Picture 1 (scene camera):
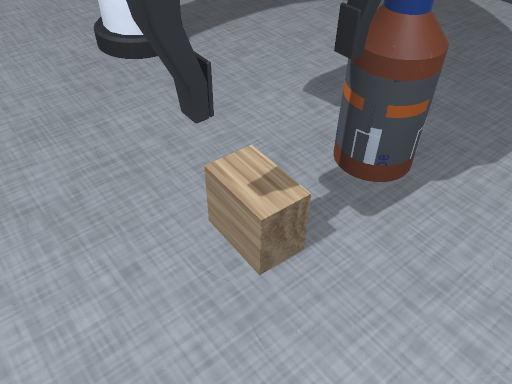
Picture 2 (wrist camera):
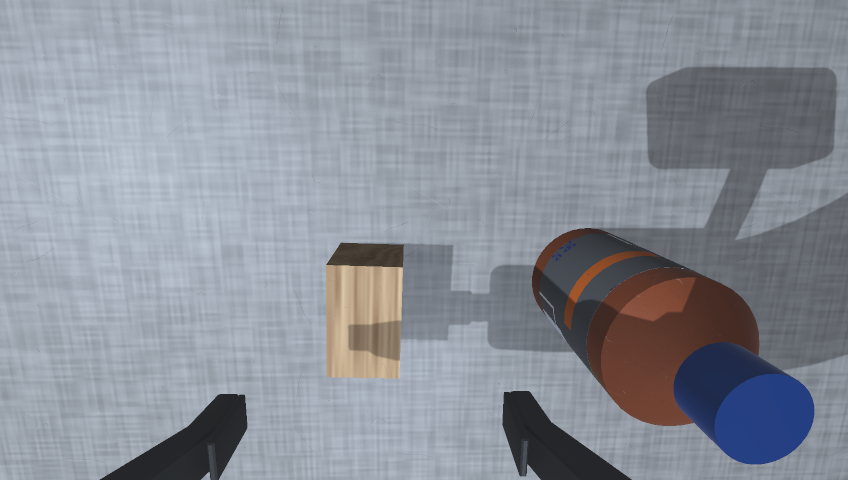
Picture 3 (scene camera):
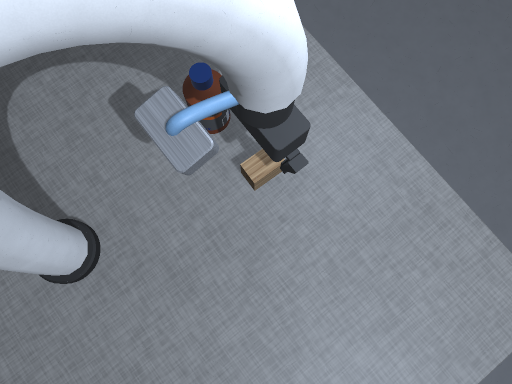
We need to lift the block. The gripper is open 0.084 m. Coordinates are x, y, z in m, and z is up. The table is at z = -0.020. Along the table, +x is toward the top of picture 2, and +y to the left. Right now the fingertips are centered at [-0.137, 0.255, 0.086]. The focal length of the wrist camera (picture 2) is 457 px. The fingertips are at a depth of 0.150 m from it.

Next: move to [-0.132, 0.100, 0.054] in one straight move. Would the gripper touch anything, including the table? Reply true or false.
true

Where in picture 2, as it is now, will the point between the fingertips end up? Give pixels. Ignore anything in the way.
[763, 344]
